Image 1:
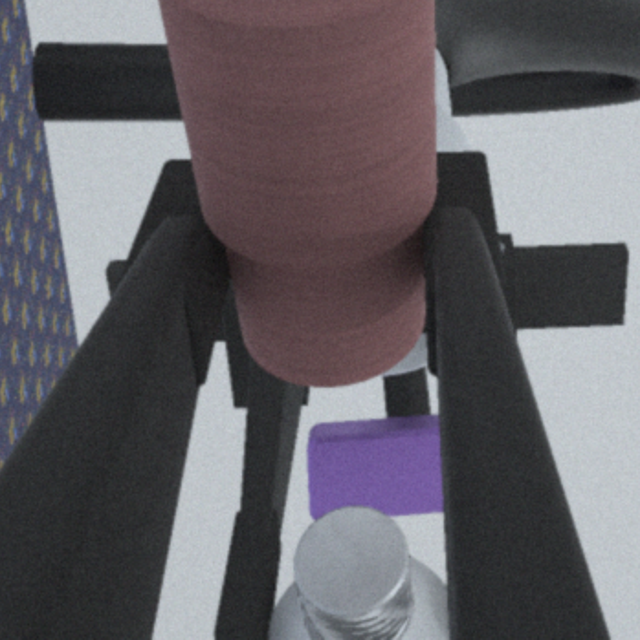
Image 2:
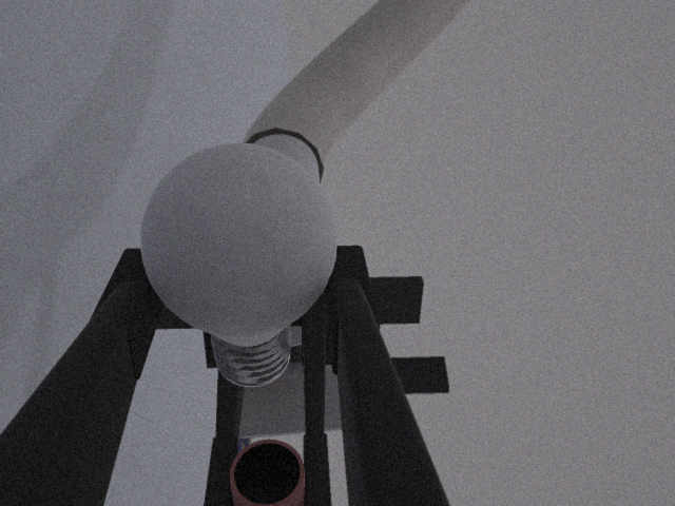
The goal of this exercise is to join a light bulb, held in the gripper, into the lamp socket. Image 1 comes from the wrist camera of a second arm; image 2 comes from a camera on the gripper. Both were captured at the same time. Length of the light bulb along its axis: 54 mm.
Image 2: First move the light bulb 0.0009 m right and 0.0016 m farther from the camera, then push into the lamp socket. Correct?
Not yet. That move goes the wrong way. Swing the light bulb's tail end 6 deg farther from the camera, pivoting on its leading end. Move the light bulb 0.0009 m right and 0.0016 m closer to the camera. Then guide it straight in.
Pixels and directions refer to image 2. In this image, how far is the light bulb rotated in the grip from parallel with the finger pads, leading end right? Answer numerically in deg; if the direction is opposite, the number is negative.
0
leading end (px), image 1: (351, 557)
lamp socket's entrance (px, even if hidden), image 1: (334, 315)
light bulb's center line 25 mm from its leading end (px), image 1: (361, 624)
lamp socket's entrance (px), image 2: (267, 472)
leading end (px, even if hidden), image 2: (253, 355)
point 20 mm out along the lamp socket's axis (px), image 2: (264, 433)
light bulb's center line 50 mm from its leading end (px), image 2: (235, 188)
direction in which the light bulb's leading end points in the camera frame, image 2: [-0.04, 0.67, 0.75]
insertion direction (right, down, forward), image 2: [-0.04, 0.74, 0.68]
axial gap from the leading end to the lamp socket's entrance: 0.0494 m
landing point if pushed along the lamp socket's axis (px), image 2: (263, 467)
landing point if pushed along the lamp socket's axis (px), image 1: (323, 325)
